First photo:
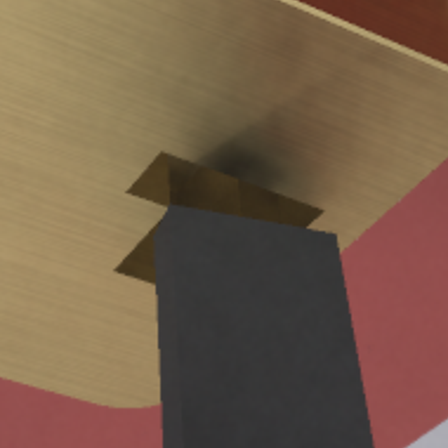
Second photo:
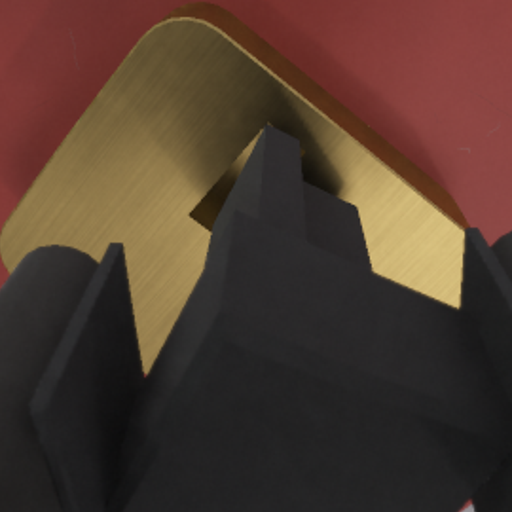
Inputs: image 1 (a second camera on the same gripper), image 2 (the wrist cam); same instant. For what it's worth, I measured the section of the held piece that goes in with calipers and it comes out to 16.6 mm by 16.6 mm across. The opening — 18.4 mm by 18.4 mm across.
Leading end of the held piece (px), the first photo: [224, 269]
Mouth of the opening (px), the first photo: [194, 234]
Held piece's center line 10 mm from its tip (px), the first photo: [232, 358]
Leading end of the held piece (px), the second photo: [293, 201]
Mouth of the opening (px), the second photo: [277, 208]
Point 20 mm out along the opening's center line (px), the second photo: [275, 276]
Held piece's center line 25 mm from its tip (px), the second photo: [296, 293]
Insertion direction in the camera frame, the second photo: [0.00, -0.25, 0.97]
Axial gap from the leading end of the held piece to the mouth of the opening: 3.0 mm
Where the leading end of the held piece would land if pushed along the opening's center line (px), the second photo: [292, 192]
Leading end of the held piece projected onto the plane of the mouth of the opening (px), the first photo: [221, 245]
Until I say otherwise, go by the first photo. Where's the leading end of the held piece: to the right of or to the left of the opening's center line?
Right
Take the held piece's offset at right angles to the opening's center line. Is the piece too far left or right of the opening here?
right
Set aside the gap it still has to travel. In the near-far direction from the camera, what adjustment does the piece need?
Move it nearer the camera.
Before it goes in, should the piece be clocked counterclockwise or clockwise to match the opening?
clockwise
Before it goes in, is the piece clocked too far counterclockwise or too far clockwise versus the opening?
counterclockwise
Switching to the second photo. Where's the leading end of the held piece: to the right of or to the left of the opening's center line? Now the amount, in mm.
Right, 2.3 mm
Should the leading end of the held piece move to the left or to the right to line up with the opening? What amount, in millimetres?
Left, 2.3 mm
